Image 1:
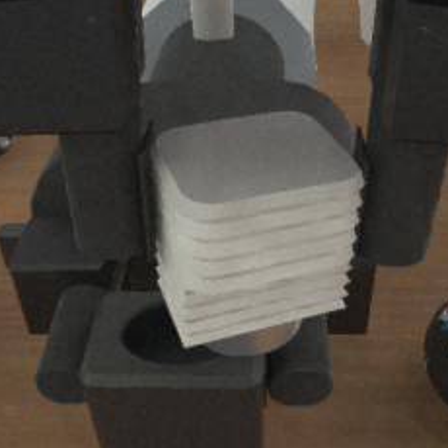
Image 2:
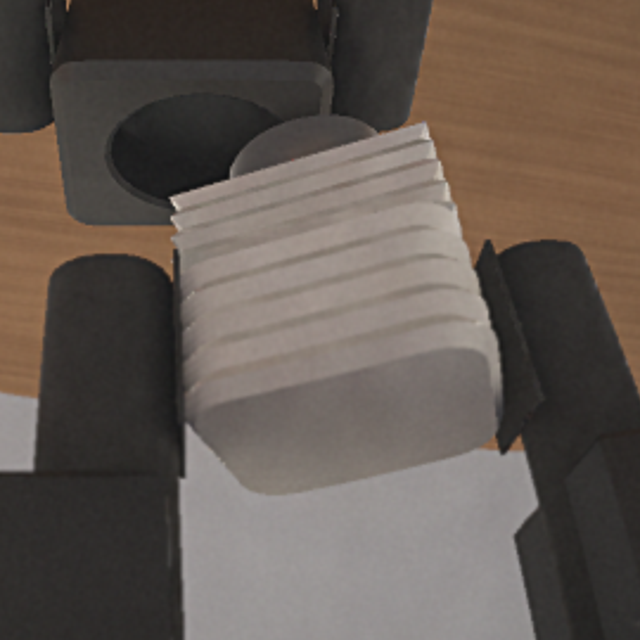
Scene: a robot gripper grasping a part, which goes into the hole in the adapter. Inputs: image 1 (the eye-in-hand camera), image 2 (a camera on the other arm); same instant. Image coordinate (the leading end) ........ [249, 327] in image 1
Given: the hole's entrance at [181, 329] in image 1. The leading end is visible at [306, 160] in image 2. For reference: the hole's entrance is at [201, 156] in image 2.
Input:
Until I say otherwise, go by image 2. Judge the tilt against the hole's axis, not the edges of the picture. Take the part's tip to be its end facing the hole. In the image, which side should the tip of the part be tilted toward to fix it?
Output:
Right
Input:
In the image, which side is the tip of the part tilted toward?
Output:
Left
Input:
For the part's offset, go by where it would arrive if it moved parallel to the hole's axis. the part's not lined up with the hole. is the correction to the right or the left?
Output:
to the left
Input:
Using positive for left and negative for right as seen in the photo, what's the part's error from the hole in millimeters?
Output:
-12.8 mm
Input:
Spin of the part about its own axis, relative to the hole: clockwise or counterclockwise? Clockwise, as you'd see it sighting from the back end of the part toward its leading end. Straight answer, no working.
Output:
Counterclockwise
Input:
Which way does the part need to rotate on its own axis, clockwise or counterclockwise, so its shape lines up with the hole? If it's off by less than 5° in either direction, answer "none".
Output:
Clockwise
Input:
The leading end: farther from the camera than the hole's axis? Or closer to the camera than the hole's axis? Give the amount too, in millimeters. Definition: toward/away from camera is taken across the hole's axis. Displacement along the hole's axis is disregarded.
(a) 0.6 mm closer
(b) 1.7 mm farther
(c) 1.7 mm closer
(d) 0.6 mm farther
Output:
b
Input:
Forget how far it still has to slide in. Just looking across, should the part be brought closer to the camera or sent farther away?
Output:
closer
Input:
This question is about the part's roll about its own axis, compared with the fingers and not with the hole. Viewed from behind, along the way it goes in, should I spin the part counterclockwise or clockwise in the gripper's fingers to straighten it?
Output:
clockwise
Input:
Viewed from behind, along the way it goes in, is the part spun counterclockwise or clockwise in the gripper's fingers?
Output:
counterclockwise
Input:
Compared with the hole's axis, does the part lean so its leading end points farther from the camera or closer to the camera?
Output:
Closer
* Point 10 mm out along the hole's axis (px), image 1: [176, 287]
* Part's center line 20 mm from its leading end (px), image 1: [251, 242]
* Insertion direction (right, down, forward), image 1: [0.01, 0.75, 0.66]
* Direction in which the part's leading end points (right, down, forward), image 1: [-0.03, 0.71, 0.71]
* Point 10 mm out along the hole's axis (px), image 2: [202, 212]
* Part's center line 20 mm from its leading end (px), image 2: [330, 288]
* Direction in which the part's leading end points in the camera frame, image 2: [-0.04, -0.73, 0.68]
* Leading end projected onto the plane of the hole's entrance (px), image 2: [305, 157]
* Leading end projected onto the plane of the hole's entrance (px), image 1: [249, 329]
